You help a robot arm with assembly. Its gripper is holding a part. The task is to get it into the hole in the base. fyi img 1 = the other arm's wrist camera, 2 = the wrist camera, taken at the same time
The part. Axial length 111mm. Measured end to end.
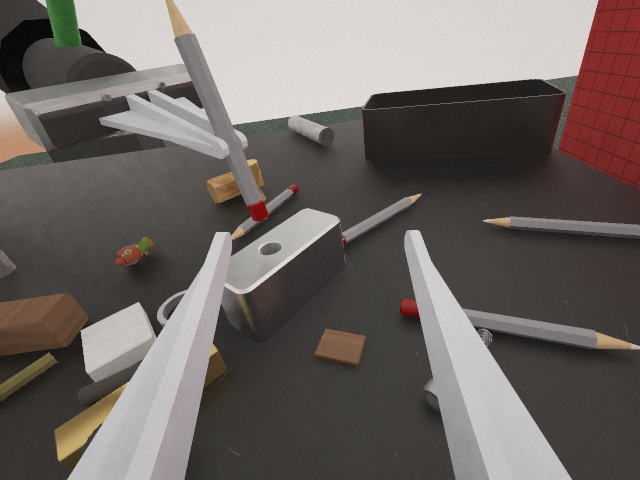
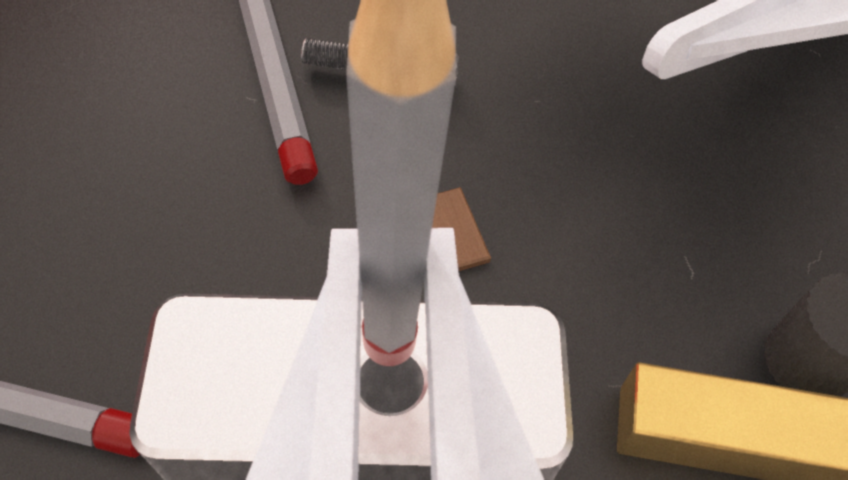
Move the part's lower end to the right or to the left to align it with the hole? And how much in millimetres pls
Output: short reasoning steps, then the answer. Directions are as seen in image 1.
Bottom at (261, 218), hole at (270, 247)
Gap along the axis ≈ 20.4 mm
Pushed straight in, it lands at (269, 247)
Its miss has a component of 0.4 px to the left
Scale that way ≈ 1.67 px/mm
Offset = 0.4 / 1.67 = 0.2 mm
So: right, 0.2 mm
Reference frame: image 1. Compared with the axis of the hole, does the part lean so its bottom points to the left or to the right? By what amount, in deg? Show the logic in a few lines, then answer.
Bottom at (261, 218)
50 mm back along its center line: (224, 132)
If it were straight, that would be at (236, 131)
The difference has a component of 11.6 px to the left
At about 2.06 px/mm, that's 11.6 / 2.06 = 5.6 mm
Its top leans asin(5.6 / 50) = 6° that way, so its bottom points to the right
So: right, 6 deg
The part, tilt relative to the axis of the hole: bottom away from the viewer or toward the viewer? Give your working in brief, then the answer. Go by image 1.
If it were straight, the part would be seen about 63° from end-on
It's seen about 70° from end-on
Its top leans 70 - 63 = 7° away from the viewer, so its bottom points toward the viewer
So: toward
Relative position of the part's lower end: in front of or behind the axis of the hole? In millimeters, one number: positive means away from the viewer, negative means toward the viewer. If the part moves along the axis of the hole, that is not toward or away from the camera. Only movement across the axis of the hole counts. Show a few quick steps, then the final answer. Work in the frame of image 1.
Image 1: bottom at (261, 218), hole at (270, 247)
Image 2: bottom at (389, 341), hole at (390, 379)
Let g be the gap along the axis, d the offset away from image 1's camera, and s the offset to the right in image 1
s ≈ -0.2 mm
In image 1 it looks 17.4 mm out along the axis: 0.84 g + 0.54 d = 17.4
In image 2 it looks 6.8 mm out along the axis: 0.36 g - 0.75 d + 0.56 s = 6.8
Solving: g = 20.4 mm, d = 0.6 mm
So: 0.6
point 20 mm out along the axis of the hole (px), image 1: (262, 219)
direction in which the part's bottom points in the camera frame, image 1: [0.27, 0.85, 0.45]
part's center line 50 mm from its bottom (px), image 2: (393, 243)
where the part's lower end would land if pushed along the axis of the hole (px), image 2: (390, 382)
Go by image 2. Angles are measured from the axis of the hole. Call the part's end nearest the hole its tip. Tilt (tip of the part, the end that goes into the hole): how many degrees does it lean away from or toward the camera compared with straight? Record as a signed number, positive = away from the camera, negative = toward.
10°
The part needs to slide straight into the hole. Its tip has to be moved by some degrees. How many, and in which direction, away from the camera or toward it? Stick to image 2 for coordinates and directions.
10 degrees, toward the camera.
